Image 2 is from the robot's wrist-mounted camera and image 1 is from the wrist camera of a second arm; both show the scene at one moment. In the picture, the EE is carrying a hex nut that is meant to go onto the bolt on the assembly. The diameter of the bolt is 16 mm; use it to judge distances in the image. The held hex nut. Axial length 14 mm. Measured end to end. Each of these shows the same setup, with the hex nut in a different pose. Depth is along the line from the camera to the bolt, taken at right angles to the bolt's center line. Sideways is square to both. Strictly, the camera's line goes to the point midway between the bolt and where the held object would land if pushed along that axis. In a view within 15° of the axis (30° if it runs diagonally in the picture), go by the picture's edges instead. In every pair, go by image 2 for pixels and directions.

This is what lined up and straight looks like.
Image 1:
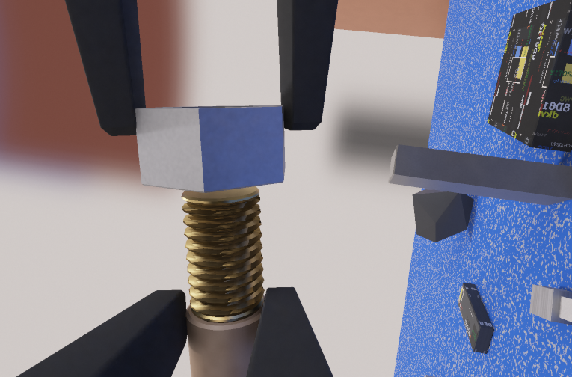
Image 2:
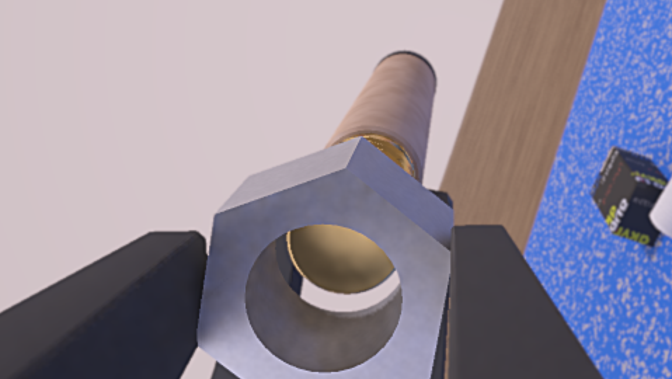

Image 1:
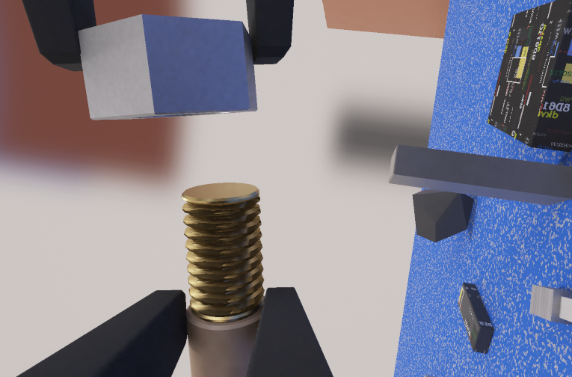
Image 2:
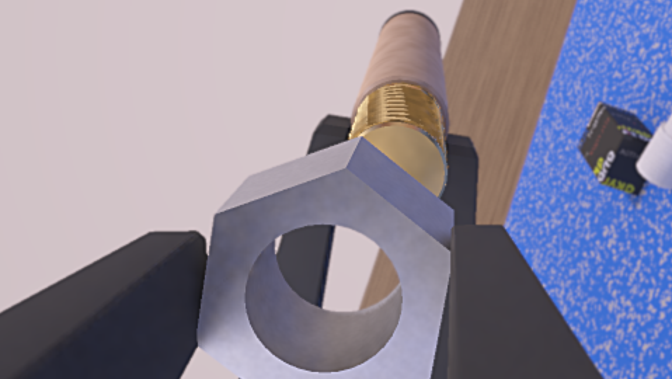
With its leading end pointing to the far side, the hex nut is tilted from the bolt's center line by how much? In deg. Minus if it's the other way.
2

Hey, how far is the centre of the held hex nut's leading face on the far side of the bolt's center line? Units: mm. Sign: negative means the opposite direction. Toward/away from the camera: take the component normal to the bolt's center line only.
5.2
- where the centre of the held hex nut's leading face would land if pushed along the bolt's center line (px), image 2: [354, 202]
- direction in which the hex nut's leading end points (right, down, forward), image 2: [-0.03, -0.13, 0.99]

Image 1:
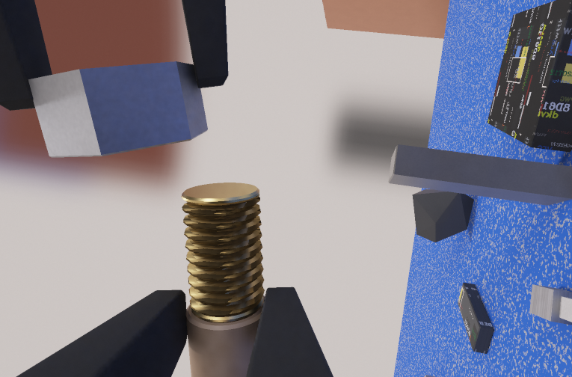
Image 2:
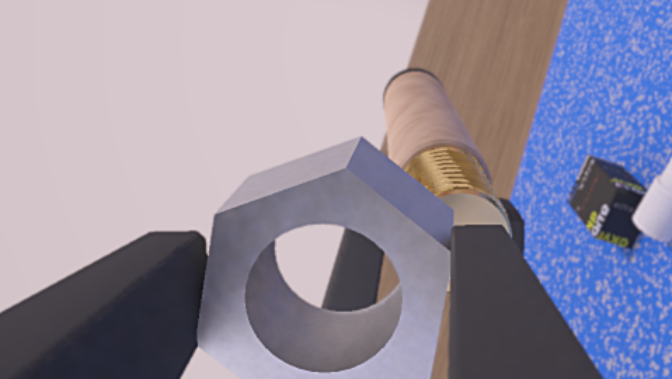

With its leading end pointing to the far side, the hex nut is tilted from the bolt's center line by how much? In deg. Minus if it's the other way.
0

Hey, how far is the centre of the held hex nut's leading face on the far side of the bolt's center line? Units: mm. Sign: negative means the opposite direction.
-5.4
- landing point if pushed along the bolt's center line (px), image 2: [345, 222]
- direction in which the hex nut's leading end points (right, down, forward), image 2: [-0.03, -0.13, 0.99]
